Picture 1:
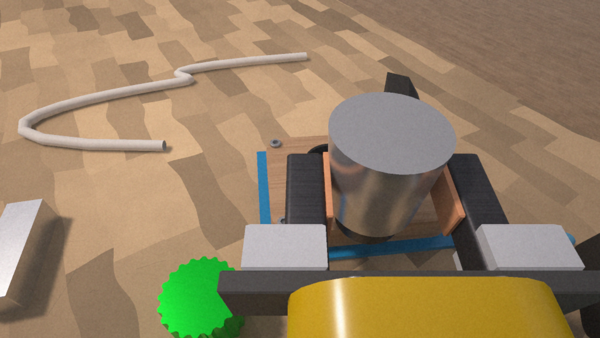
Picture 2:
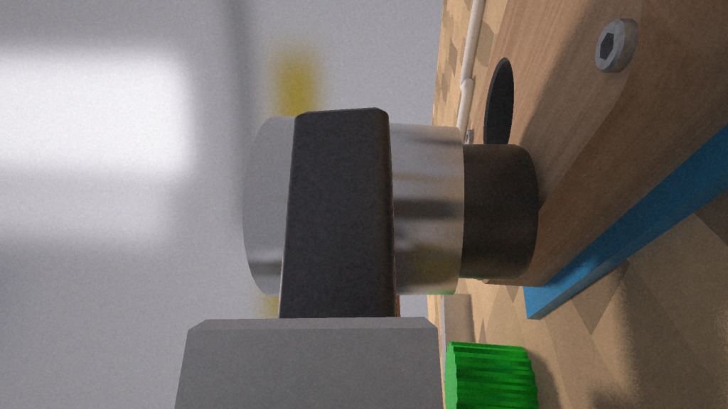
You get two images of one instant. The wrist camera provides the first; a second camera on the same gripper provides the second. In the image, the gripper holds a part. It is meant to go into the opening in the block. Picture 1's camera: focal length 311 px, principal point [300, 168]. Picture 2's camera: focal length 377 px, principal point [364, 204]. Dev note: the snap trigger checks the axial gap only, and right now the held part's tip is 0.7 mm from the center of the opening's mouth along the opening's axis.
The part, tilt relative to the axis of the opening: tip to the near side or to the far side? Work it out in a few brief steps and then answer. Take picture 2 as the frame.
If it were straight, the part would be seen about 73° from end-on
It's seen about 75° from end-on
Its tail end leans 75 - 73 = 2° to the far side, so its tip points to the near side
Answer: near side
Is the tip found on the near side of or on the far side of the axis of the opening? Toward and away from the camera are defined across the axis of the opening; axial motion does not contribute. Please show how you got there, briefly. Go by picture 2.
Picture 2: tip at [517, 212], opening at [496, 117]
Picture 1: tip at [365, 217], opening at [333, 163]
Let g be the gap along the axis, d the offset away from picture 2's camera, and s the offset downward in picture 2
s ≈ 22.9 mm
In picture 2 it looks -6.3 mm out along the axis: 0.97 g + 0.23 d - 0.02 s = -6.3
In picture 1 it looks 18.8 mm across the axis (right is positive): -0.95 d - 0.33 s = 18.8
Solving: g = 0.6 mm, d = -27.7 mm
Answer: near side
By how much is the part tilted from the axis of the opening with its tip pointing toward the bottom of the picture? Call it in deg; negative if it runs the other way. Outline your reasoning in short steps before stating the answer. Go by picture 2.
Tip at [517, 212]
50 mm back along its center line: [293, 206]
If it were straight, that would be at [291, 201]
The difference has a component of 5.4 px toward the bottom of the picture
At about 4.29 px/mm, that's 5.4 / 4.29 = 1.3 mm
Its tail end leans asin(1.3 / 50) = 1° that way, so its tip points toward the top of the picture
Answer: -1
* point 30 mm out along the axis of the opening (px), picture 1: [341, 118]
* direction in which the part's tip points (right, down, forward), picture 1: [0.00, 0.67, 0.74]
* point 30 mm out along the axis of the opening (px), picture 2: [389, 114]
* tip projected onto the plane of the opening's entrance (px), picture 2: [520, 212]
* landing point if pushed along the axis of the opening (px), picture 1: [365, 218]
